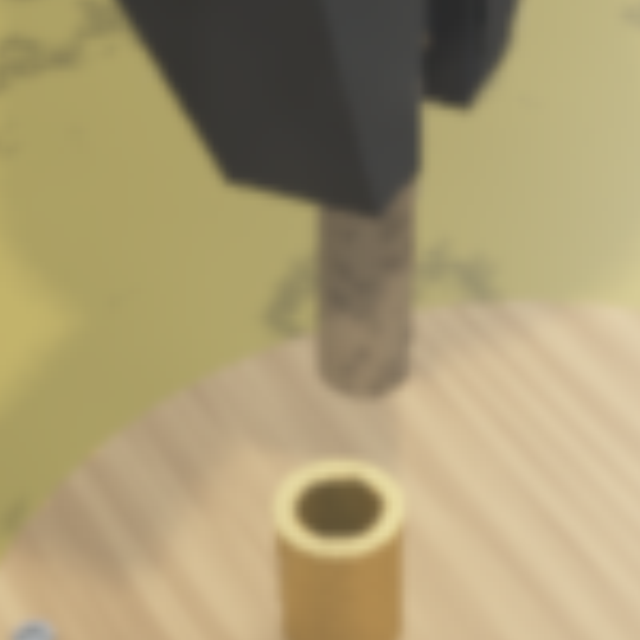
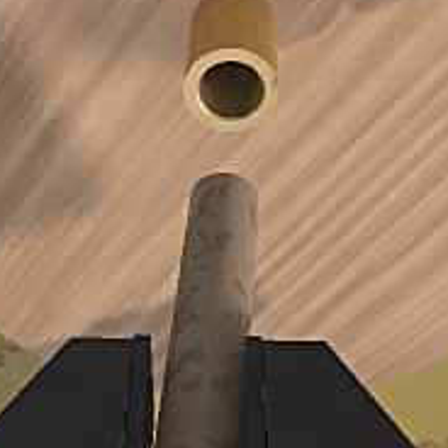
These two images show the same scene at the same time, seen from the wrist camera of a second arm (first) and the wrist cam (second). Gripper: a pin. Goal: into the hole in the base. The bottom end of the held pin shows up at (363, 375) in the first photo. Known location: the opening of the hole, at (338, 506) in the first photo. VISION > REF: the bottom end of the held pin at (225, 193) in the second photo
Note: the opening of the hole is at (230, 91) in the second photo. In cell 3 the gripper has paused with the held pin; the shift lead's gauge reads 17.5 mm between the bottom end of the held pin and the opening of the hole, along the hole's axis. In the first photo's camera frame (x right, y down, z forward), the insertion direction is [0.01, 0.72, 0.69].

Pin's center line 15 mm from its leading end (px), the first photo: (365, 240)
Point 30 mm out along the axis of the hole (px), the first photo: (329, 248)
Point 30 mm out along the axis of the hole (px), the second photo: (224, 244)
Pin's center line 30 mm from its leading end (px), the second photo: (203, 399)
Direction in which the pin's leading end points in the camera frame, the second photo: [0.09, -0.72, 0.69]
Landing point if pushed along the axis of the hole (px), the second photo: (229, 111)
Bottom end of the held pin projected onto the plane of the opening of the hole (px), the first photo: (366, 517)

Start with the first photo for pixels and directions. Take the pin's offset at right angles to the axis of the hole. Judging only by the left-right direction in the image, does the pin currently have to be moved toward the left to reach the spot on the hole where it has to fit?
Yes

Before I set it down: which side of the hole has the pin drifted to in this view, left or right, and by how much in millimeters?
Right, 3 millimeters

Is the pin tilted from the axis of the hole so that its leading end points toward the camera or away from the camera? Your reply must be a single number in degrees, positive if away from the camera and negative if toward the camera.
3

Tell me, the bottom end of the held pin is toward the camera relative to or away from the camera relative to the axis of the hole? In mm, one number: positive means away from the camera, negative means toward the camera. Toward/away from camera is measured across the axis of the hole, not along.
-1

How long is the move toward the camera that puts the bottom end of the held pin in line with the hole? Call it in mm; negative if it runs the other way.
-1

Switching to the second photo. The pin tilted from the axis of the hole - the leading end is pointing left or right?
Right

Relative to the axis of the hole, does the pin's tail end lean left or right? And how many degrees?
Left, 2°
